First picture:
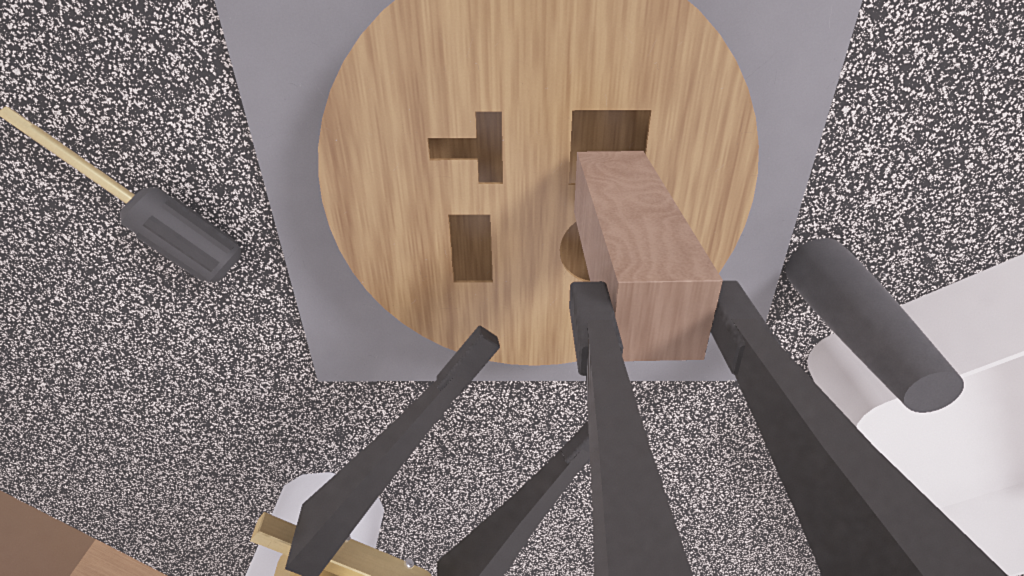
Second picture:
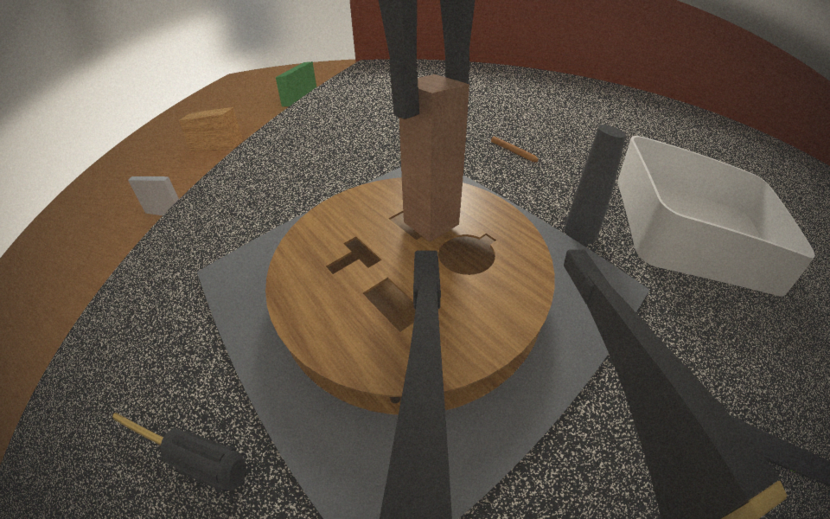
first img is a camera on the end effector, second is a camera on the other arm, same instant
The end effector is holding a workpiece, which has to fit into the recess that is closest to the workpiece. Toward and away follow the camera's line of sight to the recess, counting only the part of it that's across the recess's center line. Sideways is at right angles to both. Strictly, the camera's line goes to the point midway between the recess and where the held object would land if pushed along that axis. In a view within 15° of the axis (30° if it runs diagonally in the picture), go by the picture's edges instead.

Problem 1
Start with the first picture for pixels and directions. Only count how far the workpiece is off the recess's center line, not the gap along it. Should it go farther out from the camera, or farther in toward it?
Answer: Farther in toward the camera, 10.6 mm.
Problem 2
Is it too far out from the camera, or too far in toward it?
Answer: Too far out from the camera, 10.6 mm.
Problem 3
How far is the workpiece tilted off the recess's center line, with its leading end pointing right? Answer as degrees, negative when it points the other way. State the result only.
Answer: -1
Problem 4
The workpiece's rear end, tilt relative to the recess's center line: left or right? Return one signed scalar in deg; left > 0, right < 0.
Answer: -1
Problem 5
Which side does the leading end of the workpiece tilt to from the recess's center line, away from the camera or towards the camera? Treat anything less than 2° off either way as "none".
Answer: none
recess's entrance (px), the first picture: [608, 148]
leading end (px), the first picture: [607, 182]
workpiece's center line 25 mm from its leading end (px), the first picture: [619, 211]
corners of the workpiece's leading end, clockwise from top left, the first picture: [577, 151], [643, 150], [636, 211], [574, 212]
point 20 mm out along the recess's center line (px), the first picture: [616, 168]
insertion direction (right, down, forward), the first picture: [0.00, -0.54, 0.84]
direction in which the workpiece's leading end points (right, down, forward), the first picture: [-0.02, -0.55, 0.84]
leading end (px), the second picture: [431, 223]
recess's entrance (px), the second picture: [418, 219]
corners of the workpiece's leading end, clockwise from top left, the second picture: [403, 222], [432, 207], [459, 224], [429, 242]
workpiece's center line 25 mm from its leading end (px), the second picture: [432, 189]
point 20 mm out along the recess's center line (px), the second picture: [417, 193]
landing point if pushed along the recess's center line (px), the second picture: [431, 227]
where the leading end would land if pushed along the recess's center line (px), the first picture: [606, 179]
